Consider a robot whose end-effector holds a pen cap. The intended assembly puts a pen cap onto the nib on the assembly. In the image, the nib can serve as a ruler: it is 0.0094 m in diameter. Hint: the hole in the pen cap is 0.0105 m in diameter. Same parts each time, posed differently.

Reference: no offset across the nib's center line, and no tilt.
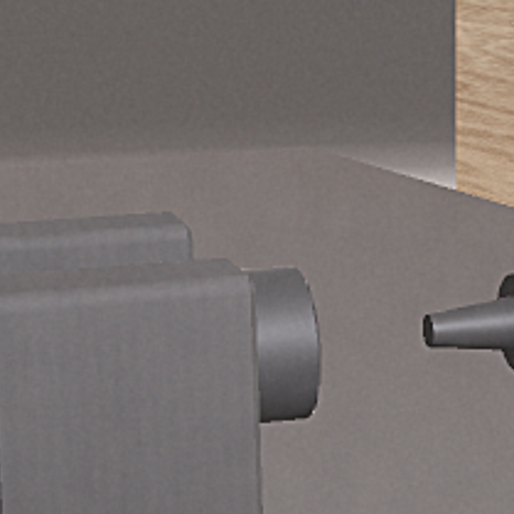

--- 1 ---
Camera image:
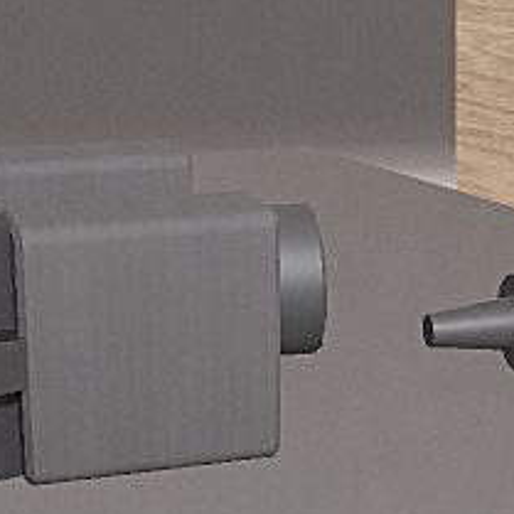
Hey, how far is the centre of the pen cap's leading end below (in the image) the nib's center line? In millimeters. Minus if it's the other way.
-5
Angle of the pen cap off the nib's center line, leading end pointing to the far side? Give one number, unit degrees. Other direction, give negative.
-5
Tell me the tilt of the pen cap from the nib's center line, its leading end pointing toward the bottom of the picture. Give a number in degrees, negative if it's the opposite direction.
1
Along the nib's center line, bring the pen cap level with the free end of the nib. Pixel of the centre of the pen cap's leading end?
(421, 268)
